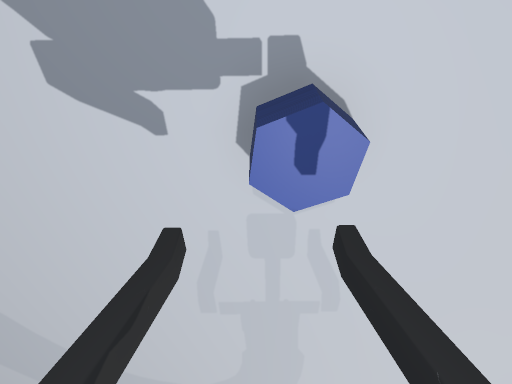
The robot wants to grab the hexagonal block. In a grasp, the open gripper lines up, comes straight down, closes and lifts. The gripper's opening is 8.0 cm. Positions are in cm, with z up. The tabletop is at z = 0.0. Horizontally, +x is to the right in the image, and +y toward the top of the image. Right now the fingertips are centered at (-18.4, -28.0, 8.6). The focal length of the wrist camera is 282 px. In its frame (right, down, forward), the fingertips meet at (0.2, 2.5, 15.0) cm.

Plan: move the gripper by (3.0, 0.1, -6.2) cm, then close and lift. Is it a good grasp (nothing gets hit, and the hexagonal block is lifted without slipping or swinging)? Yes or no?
Yes
